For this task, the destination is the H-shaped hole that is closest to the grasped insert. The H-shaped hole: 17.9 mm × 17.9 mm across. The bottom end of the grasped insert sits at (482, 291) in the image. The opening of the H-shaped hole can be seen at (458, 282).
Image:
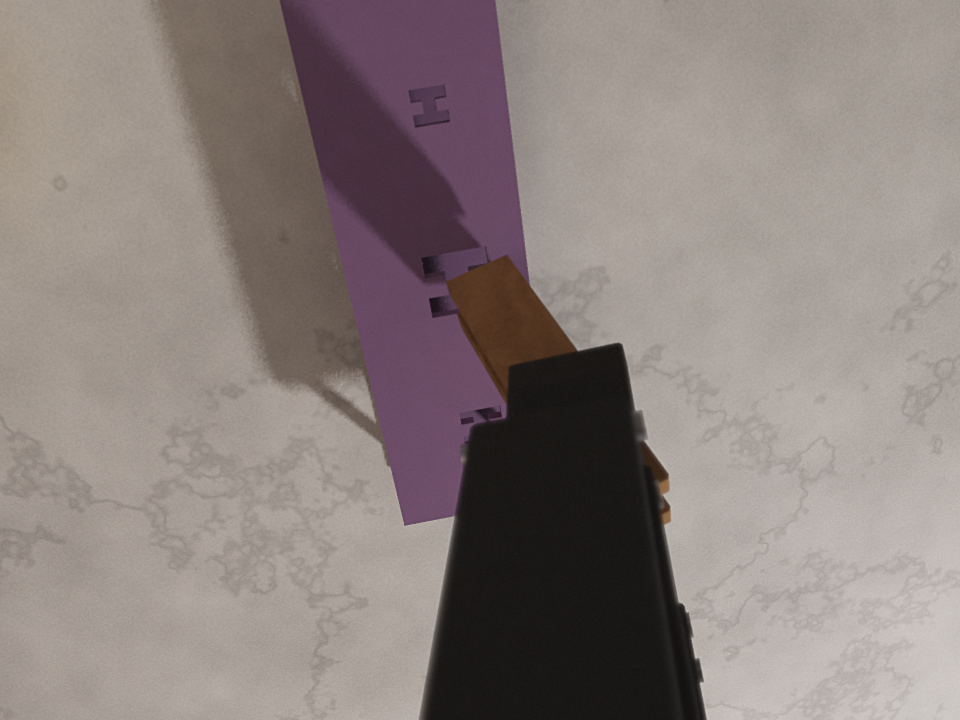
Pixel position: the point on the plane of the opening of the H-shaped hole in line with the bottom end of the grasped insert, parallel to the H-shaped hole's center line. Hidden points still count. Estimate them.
(479, 281)
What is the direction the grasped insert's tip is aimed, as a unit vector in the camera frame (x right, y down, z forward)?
[-0.37, -0.64, 0.68]
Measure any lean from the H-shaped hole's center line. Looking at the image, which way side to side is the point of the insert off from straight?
Left
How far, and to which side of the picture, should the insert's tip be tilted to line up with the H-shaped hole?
10° to the right
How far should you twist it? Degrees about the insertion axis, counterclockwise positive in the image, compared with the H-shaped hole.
-9
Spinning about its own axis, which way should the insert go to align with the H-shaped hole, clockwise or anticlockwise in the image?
It should go clockwise.
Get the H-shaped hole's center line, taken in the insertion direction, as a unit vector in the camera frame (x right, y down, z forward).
[-0.12, -0.43, 0.89]
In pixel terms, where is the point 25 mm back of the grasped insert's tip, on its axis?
(520, 349)
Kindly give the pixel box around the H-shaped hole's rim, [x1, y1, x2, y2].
[421, 247, 494, 316]
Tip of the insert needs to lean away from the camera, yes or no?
Yes
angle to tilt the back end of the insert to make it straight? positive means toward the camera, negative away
+20°
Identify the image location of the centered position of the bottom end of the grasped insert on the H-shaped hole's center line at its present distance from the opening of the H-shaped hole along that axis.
(461, 292)
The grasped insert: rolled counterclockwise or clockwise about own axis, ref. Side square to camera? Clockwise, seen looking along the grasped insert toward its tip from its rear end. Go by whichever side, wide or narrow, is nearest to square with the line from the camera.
clockwise
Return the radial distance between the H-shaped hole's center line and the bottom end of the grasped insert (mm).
5.8 mm
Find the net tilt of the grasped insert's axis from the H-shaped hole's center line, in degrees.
22 degrees
